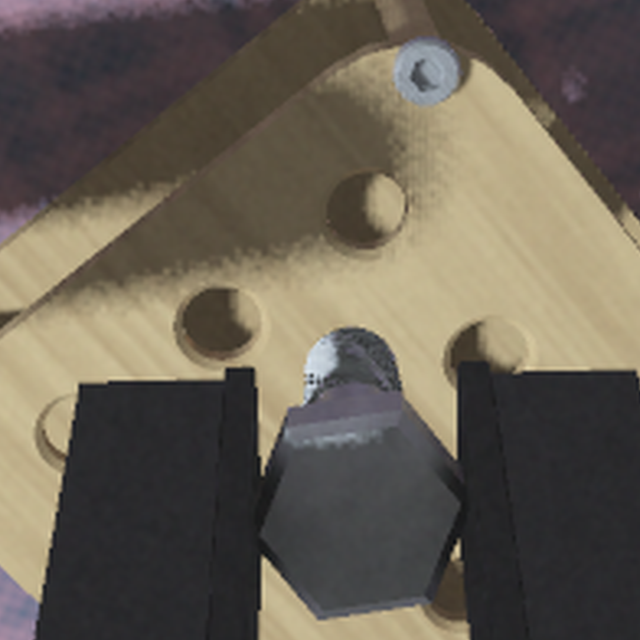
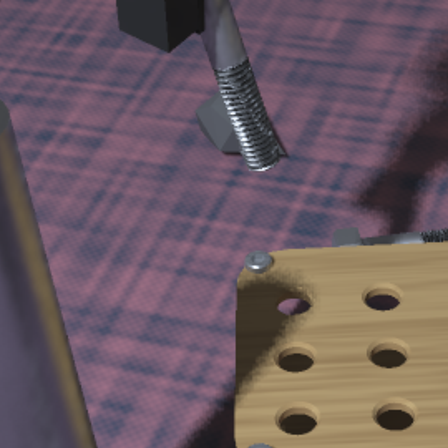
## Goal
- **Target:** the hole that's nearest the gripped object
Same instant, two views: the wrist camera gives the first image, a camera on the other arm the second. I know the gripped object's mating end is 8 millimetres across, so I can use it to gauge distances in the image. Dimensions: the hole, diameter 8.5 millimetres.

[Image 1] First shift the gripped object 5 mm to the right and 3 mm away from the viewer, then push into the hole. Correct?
Not yet. Tilt the gripped object's rear end 15° away from the viewer, pivoting on its leading end. Then make that move, and guide it straight in.
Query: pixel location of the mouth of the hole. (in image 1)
[367, 214]
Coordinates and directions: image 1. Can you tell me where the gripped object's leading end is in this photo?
[351, 371]
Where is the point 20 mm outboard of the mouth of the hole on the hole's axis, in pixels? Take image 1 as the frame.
[386, 289]
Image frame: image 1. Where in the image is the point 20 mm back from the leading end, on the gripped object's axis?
[354, 420]
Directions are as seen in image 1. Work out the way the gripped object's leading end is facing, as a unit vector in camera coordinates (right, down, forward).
[0.01, -0.19, 0.98]
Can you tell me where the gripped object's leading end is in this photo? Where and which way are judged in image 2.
[264, 162]
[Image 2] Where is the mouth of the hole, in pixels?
[293, 300]
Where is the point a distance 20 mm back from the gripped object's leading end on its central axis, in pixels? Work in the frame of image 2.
[236, 80]
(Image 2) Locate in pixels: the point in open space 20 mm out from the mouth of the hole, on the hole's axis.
[290, 235]
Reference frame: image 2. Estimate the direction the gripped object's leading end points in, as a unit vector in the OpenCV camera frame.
[0.29, 0.73, 0.62]
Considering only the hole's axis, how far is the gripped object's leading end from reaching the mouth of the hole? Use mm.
43 mm
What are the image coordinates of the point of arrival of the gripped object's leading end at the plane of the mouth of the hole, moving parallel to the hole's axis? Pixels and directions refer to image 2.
[273, 309]
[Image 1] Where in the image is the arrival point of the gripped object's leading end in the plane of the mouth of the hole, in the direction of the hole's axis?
[317, 196]
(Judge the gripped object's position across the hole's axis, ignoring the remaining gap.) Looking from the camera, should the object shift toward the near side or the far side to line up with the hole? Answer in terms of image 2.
Far side
